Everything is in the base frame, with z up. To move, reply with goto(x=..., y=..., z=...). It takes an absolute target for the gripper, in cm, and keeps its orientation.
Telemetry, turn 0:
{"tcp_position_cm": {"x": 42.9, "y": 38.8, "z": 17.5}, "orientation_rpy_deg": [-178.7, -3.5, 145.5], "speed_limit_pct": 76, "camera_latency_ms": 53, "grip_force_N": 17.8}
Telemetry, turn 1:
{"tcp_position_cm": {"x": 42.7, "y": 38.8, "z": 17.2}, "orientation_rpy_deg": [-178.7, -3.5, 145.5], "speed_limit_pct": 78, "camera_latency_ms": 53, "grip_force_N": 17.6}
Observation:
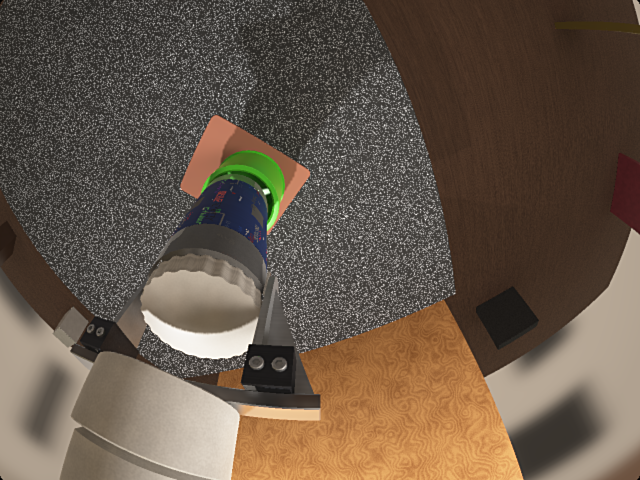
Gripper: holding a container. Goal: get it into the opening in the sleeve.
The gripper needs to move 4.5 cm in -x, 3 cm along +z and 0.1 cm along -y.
goto(x=38.2, y=38.7, z=20.2)
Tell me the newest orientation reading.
[-178.7, -3.5, 145.5]
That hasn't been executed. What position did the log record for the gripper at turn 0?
{"x": 42.9, "y": 38.8, "z": 17.5}
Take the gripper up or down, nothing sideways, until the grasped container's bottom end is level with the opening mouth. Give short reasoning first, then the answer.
Now at {"x": 42.7, "y": 38.8, "z": 17.2}
Move by {"x": 0.0, "y": 0.0, "z": -0.4}
x: 42.7 + 0.0 = 42.7
y: 38.8 + 0.0 = 38.8
z: 17.2 - 0.4 = 16.8
Answer: goto(x=42.7, y=38.8, z=16.8)
